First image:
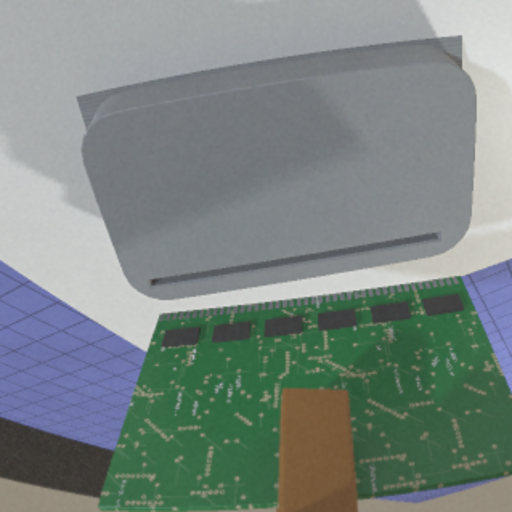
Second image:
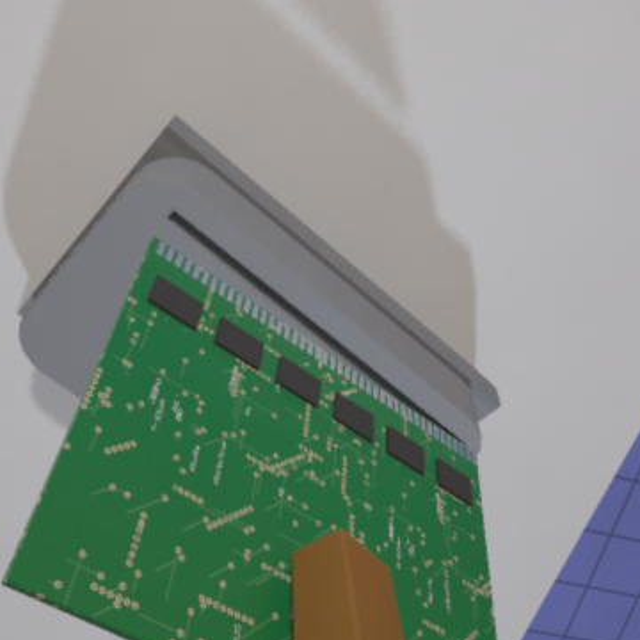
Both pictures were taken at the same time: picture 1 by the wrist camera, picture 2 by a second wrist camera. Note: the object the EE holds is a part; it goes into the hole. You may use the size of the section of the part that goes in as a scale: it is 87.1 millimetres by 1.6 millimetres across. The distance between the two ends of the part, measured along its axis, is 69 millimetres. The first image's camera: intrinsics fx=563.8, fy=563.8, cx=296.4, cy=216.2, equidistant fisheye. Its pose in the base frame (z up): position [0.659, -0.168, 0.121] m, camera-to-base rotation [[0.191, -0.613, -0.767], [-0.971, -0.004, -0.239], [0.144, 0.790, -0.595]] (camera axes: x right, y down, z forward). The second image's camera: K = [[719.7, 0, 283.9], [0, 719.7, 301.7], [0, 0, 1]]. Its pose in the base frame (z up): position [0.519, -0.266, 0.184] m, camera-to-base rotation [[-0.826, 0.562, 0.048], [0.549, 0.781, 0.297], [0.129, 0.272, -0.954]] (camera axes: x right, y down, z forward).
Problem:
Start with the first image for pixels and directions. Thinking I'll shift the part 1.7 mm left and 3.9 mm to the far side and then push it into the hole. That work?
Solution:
No. That move goes the wrong way. Swing the part's back end 5° right and 9° to the far side, pivoting on its leading end. Move the part 1.7 mm left and 3.9 mm to the near side. Then push it straight in.
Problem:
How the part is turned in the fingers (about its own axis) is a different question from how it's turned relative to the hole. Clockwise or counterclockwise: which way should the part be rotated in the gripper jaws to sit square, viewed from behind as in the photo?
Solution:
Clockwise
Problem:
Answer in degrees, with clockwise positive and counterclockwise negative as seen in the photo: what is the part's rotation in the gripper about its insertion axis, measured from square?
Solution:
-12°
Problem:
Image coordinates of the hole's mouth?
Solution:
(295, 261)
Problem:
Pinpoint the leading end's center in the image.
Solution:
(308, 298)
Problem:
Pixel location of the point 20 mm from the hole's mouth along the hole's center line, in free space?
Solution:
(303, 307)
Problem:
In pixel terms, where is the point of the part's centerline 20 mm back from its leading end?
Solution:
(309, 343)
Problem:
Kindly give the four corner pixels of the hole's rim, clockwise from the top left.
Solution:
(153, 280), (435, 233), (435, 240), (155, 286)
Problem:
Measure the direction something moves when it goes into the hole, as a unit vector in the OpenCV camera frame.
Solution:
[-0.11, -0.55, 0.83]
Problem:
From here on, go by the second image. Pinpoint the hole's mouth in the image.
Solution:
(325, 339)
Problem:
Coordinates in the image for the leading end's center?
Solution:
(329, 356)
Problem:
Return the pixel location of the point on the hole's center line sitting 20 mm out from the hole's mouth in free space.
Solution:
(321, 393)
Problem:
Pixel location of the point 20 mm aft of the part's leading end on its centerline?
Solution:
(322, 431)
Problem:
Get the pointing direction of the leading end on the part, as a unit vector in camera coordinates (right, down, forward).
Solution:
[0.11, -0.64, 0.76]
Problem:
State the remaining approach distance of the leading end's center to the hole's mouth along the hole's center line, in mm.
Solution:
12.7 mm
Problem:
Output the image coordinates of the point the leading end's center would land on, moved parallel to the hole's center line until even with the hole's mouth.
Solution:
(331, 323)
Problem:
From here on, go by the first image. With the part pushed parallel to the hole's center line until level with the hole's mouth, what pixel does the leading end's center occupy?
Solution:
(302, 270)
